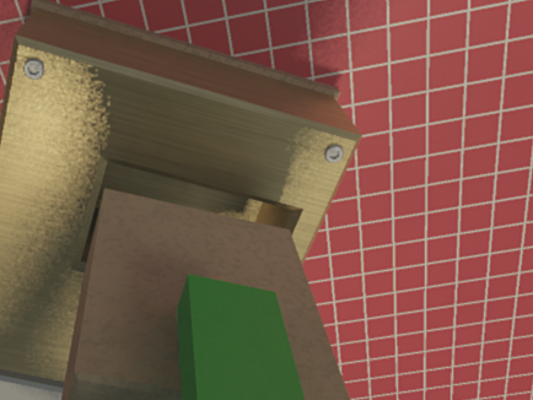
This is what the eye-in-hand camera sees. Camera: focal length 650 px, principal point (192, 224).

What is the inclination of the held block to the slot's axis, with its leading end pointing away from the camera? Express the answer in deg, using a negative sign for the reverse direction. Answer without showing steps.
0.0
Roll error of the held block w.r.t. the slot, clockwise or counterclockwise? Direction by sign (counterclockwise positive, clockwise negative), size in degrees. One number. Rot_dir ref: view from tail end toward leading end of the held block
1.7
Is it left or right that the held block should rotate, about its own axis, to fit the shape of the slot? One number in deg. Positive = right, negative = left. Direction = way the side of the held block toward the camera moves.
1.7
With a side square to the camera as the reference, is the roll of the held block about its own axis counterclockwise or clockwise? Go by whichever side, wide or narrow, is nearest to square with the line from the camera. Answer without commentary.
Clockwise
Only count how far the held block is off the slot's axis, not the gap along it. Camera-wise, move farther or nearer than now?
Farther
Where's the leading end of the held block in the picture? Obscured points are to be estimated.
(184, 253)
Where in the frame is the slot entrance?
(185, 239)
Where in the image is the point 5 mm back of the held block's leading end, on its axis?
(185, 265)
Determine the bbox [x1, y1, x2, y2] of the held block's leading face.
[86, 190, 285, 309]
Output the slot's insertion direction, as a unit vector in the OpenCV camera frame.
[-0.05, -0.49, 0.87]
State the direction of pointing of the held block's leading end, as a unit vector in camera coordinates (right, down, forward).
[-0.05, -0.49, 0.87]
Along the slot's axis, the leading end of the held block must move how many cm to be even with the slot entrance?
1.29 cm
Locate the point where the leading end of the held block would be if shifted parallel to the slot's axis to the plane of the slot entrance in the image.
(182, 225)
